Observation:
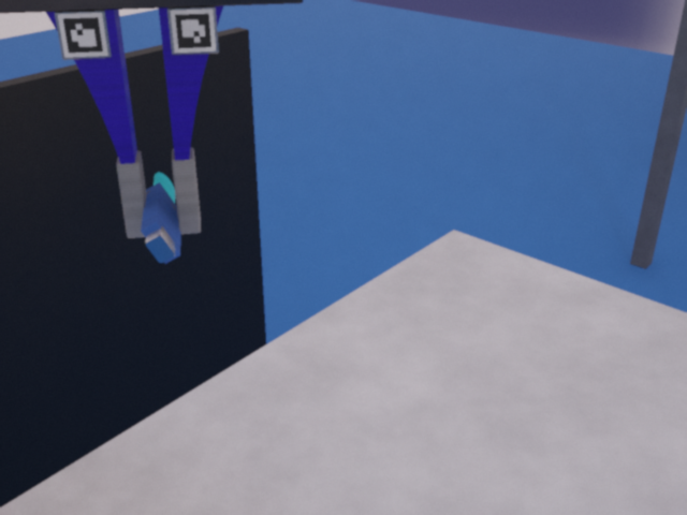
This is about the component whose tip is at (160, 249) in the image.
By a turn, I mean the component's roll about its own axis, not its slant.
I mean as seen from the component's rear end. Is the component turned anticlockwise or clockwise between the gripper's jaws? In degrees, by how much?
Clockwise, 27°

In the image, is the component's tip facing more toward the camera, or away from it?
Toward

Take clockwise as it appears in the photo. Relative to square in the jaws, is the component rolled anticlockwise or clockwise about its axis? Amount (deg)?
Anticlockwise, 27°

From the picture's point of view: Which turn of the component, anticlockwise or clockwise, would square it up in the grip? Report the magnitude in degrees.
Clockwise, 27°
